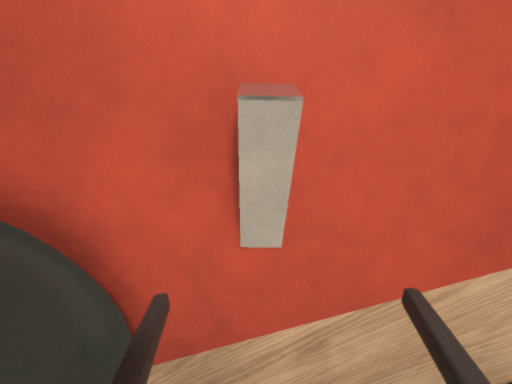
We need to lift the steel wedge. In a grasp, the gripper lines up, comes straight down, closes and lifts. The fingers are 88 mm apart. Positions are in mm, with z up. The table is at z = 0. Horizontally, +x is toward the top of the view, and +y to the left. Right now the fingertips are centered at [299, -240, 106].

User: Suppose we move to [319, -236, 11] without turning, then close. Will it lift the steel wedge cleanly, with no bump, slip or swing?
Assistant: Yes.

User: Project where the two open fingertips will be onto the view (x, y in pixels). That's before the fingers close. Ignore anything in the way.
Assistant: [194, 159] and [336, 156]

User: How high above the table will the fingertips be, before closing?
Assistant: 11 mm

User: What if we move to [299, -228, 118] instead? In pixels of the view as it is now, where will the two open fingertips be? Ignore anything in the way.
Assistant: [125, 327] and [382, 321]

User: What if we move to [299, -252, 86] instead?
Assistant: [206, 264] and [408, 260]

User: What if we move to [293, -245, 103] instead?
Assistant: [185, 304] and [408, 299]

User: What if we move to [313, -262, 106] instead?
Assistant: [224, 271] and [470, 266]

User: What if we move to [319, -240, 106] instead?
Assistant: [161, 256] and [415, 251]

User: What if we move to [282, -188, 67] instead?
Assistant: [89, 266] and [260, 262]

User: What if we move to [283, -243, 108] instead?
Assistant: [179, 334] and [402, 329]

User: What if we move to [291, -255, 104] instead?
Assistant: [208, 311] and [432, 306]
